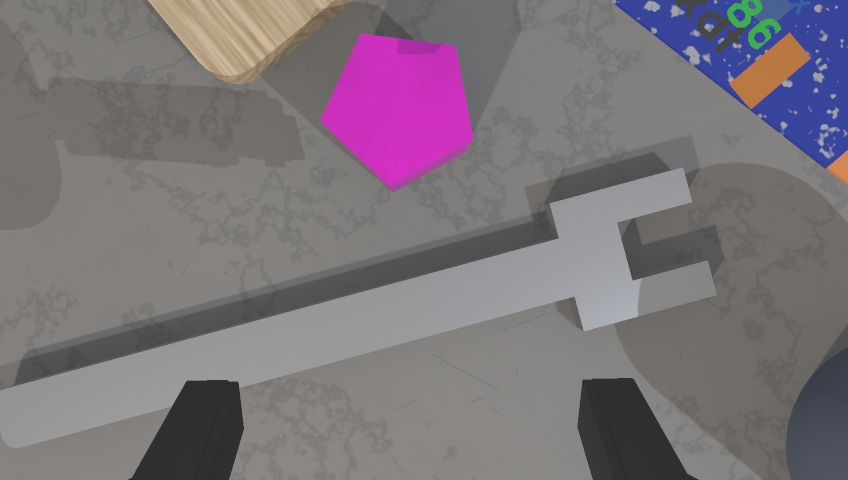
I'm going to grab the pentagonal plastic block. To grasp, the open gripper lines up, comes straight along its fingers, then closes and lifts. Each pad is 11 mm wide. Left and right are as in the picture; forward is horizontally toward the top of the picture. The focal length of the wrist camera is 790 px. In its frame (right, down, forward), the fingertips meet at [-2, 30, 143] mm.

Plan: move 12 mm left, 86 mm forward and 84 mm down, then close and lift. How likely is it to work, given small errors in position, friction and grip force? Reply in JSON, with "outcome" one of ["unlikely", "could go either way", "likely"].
{"outcome": "likely"}

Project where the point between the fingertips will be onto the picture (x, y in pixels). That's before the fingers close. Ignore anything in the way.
[367, 39]
